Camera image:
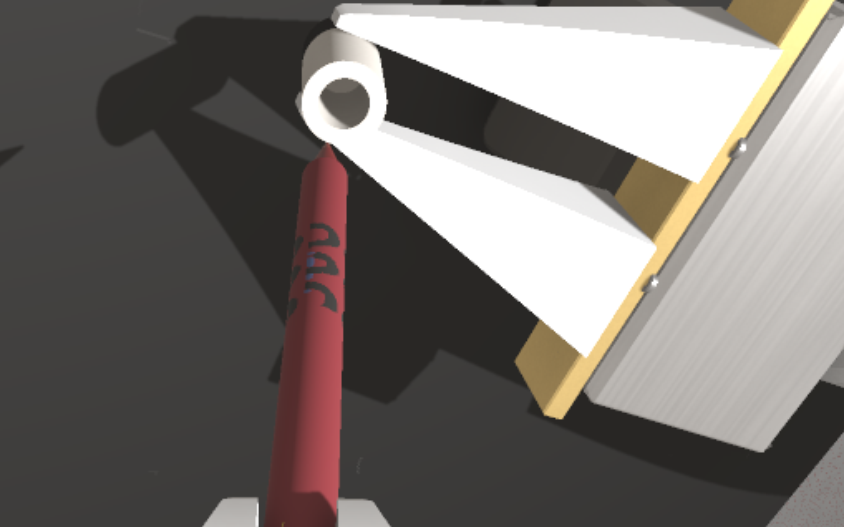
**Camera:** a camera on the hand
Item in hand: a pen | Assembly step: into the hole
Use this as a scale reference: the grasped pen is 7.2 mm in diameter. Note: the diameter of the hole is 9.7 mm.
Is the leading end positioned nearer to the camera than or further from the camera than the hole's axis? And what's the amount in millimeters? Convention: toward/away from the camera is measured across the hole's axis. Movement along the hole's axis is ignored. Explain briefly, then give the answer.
Leading end at [327, 144], hole at [344, 104]
Gap along the axis ≈ 26.7 mm
Pushed straight in, it lands at [325, 94]
Its miss has a component of 10.8 px nearer to the camera
Scale that way ≈ 5.31 px/mm
Offset = 10.8 / 5.31 = 2.0 mm
Answer: 2.0 mm nearer
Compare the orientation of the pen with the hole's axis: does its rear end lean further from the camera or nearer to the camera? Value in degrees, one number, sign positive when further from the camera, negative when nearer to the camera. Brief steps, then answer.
Leading end at [327, 144]
50 mm back along its center line: [317, 278]
If it were straight, that would be at [331, 276]
The difference has a component of 1.8 px further from the camera
At about 6.79 px/mm, that's 1.8 / 6.79 = 0.3 mm
Its rear end leans asin(0.3 / 50) = 0° that way
Answer: 0
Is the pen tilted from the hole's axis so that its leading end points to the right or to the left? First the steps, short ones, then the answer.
Leading end at [327, 144]
50 mm back along its center line: [317, 278]
If it were straight, that would be at [331, 276]
The difference has a component of 14.2 px to the left
At about 7.48 px/mm, that's 14.2 / 7.48 = 1.9 mm
Its rear end leans asin(1.9 / 50) = 2° that way, so its leading end points to the right
Answer: Right
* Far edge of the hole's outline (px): [345, 129]
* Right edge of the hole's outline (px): [370, 102]
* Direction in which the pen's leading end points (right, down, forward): [0.05, -0.58, 0.82]
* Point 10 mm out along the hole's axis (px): [345, 121]
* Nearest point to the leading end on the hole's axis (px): [348, 155]
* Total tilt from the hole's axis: 2°
